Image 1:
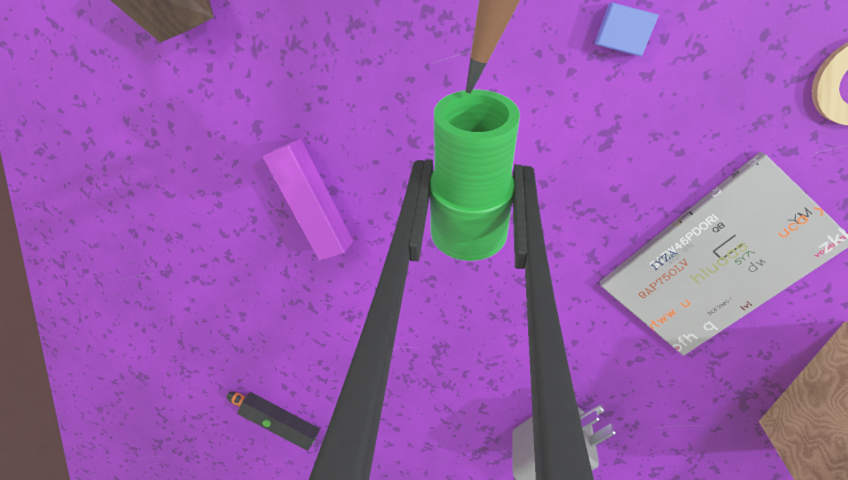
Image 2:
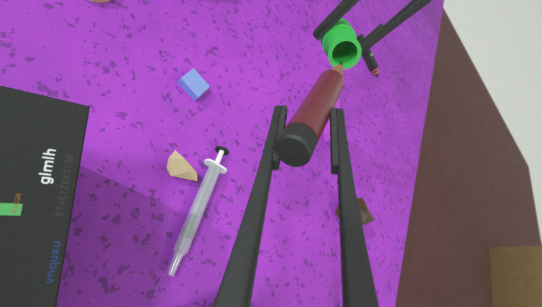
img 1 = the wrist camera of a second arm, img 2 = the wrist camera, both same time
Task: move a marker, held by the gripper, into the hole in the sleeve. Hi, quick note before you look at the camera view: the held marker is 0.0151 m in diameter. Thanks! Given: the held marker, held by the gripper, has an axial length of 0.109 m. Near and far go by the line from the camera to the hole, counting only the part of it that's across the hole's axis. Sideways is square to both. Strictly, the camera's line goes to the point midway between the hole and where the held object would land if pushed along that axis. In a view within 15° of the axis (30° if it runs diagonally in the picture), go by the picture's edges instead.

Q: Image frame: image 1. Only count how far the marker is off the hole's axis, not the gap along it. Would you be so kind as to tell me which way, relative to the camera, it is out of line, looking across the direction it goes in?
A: Away from the camera
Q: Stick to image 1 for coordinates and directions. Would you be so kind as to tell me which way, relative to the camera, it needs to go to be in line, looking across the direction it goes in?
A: Toward the camera
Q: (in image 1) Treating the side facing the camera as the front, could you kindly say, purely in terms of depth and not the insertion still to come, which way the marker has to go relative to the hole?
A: Toward the front
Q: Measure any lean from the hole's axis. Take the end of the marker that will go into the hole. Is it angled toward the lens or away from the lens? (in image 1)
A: Toward the lens
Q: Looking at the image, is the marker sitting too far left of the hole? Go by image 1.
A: Yes
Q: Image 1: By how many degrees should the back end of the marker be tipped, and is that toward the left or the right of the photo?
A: 15.1°, toward the left.
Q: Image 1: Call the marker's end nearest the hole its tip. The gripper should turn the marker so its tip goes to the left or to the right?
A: So the tip goes to the right.
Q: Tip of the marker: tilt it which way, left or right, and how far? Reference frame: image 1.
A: 15.1° to the right
